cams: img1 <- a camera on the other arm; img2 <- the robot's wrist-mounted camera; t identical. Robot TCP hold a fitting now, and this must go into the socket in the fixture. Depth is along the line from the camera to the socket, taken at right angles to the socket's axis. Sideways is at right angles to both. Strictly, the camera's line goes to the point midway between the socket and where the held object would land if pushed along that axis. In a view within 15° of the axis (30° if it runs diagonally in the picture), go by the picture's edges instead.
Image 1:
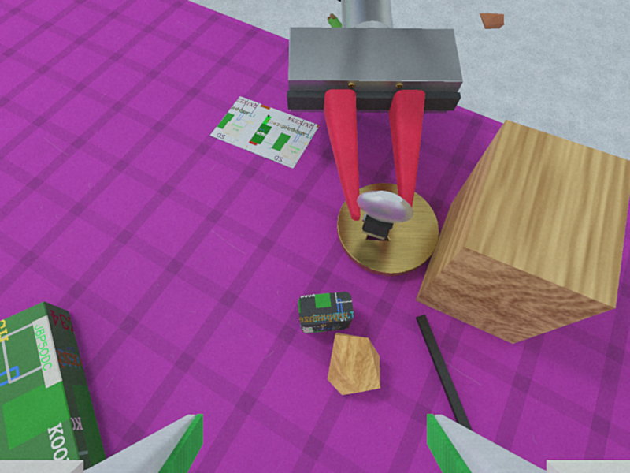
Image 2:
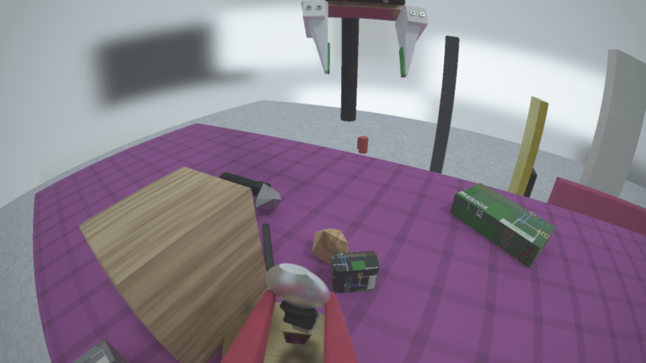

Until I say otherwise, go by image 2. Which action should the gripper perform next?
Swing the fitting's rear end 2.9° toward the camera, pivoting on its tip. Twist it 16.1° counterclockwise, as seen from its rear end. Shift the fitting 5 mm left and 2 mm toward the camera. Then guide it straight in.
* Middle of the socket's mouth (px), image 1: [377, 235]
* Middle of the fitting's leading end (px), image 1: [373, 232]
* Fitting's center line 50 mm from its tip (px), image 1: [388, 199]
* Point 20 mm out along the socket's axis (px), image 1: [381, 223]
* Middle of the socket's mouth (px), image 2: [296, 338]
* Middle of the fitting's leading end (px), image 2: [302, 327]
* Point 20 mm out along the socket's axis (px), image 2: [293, 323]
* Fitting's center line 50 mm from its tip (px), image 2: [294, 274]
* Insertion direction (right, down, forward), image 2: [0.00, 0.88, 0.47]
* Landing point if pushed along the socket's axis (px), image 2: [303, 335]
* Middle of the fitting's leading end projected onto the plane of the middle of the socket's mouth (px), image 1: [371, 238]
